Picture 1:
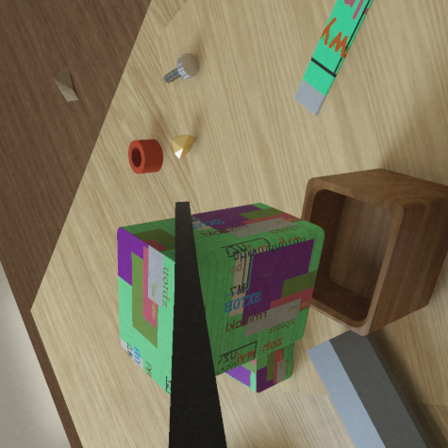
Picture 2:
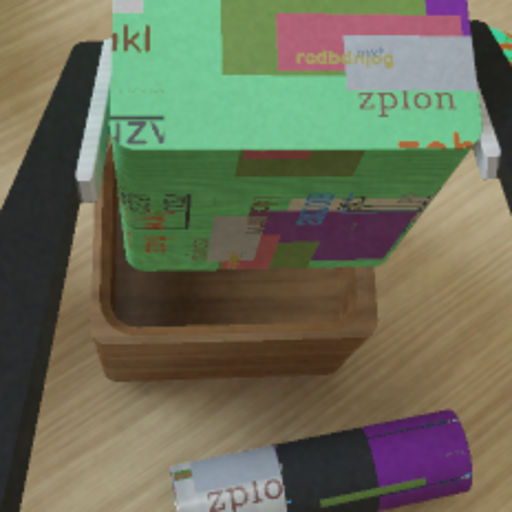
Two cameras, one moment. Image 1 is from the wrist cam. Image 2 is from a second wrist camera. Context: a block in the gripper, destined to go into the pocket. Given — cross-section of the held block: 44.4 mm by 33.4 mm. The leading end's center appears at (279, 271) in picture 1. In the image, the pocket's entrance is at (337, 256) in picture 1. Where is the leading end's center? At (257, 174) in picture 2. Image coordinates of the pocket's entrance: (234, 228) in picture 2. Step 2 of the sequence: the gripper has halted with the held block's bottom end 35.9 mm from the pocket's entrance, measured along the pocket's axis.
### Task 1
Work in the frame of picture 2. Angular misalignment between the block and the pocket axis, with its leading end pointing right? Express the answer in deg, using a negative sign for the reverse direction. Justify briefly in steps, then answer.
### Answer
Leading end at (257, 174)
50 mm back along its center line: (288, 49)
If it were straight, that would be at (289, 49)
The difference has a component of 0.9 px left
At about 7.69 px/mm, that's 0.9 / 7.69 = 0.1 mm
Its tail end leans asin(0.1 / 50) = 0° that way
=> 0
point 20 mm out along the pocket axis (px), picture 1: (305, 266)
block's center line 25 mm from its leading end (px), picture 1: (227, 286)
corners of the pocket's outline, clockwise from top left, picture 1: (313, 186), (394, 213), (361, 327), (293, 290)
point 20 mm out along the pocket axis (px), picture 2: (241, 198)
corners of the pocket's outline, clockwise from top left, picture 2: (113, 140), (348, 140), (360, 319), (109, 326)
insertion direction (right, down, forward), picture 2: [-0.13, 0.39, 0.91]
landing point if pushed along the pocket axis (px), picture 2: (243, 231)
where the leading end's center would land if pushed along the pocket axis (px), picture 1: (339, 253)
